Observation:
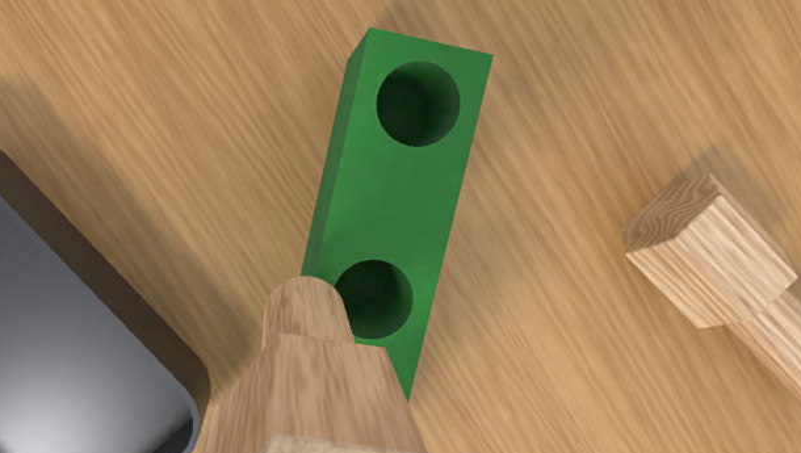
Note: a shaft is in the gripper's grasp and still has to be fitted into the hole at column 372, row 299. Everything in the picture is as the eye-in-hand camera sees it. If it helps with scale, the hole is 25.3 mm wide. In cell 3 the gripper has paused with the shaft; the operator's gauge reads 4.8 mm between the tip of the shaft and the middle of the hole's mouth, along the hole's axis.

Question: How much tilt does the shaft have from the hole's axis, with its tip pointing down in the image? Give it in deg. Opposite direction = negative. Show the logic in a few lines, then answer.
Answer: Tip at (304, 315)
50 mm back along its center line: (311, 382)
If it were straight, that would be at (313, 362)
The difference has a component of 20.6 px down in the image
At about 4.18 px/mm, that's 20.6 / 4.18 = 4.9 mm
Its back end leans asin(4.9 / 50) = 6° that way, so its tip points up in the image
Final answer: -6
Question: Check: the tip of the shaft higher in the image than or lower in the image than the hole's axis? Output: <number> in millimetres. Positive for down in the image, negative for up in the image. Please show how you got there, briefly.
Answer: Tip at (304, 315), hole at (372, 299)
Gap along the axis ≈ 4.8 mm
Pushed straight in, it lands at (303, 311)
Its miss has a component of 11.7 px down in the image
Scale that way ≈ 3.16 px/mm
Offset = 11.7 / 3.16 = 3.7 mm
Final answer: 3.7
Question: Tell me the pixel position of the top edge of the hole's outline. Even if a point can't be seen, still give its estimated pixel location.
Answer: (373, 259)
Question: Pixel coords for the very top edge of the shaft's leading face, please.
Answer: (304, 276)
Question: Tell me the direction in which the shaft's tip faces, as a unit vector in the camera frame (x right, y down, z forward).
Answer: [0.00, -0.23, 0.97]
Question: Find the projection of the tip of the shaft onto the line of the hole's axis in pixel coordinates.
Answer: (374, 302)
